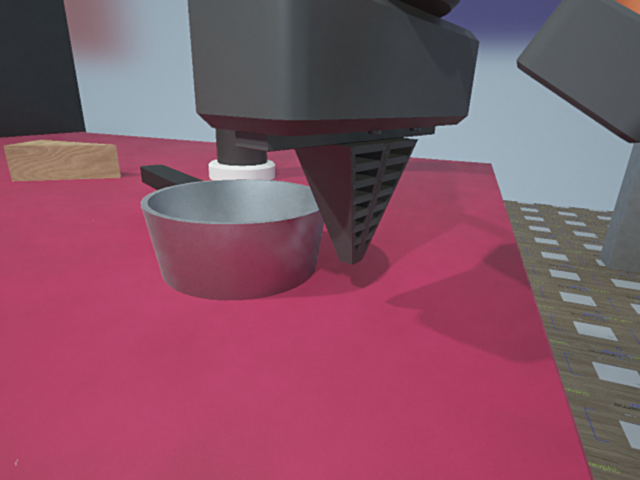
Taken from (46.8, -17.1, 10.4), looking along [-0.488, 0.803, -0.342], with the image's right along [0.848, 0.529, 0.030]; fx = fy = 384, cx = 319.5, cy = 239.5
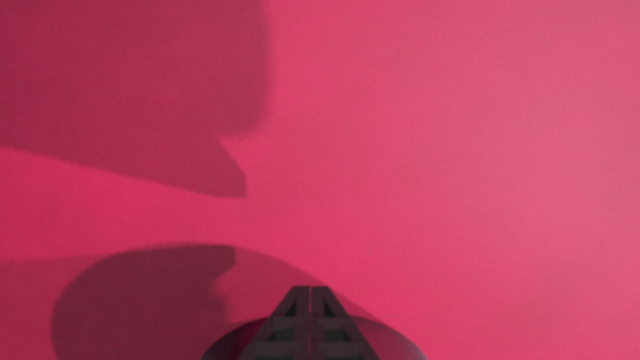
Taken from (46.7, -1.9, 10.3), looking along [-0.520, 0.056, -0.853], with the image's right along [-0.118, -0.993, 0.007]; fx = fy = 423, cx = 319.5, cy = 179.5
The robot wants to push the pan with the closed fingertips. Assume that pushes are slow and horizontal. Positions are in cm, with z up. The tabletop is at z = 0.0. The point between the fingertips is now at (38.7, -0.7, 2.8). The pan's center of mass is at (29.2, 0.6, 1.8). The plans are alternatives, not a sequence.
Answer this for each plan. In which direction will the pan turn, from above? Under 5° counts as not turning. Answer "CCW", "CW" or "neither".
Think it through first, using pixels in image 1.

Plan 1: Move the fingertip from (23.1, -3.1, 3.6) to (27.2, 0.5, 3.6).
Center of mass: (233, 234)
Path: (122, 205) to (208, 204)
Looking along the push, its line passes 1.3 cm left of the center of mass.
Pushing on the left turns it clockwise.
Answer: CW

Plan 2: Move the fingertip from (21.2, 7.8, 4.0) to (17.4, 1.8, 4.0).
Center of mass: (233, 234)
Path: (222, 173) to (136, 177)
Looking along the push, its line passes 10.7 cm right of the center of mass.
Pushing on the right turns it counterclockwise.
Answer: CCW

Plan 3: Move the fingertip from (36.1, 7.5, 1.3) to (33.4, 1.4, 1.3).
Center of mass: (233, 234)
Path: (370, 235) to (289, 252)
Looking along the push, its line passes 3.4 cm left of the center of mass.
Pushing on the left turns it clockwise.
Answer: CW

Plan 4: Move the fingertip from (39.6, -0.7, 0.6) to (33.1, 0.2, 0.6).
Center of mass: (233, 234)
Path: (364, 303) to (275, 267)
Looking along the push, its line passes 0.1 cm right of the center of mass.
That leaves almost no lever to turn it.
Answer: neither

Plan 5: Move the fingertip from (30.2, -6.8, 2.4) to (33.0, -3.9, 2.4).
Center of mass: (233, 234)
Path: (141, 266) to (225, 260)
Looking along the push, its line passes 5.8 cm right of the center of mass.
Pushing on the right turns it counterclockwise.
Answer: CCW
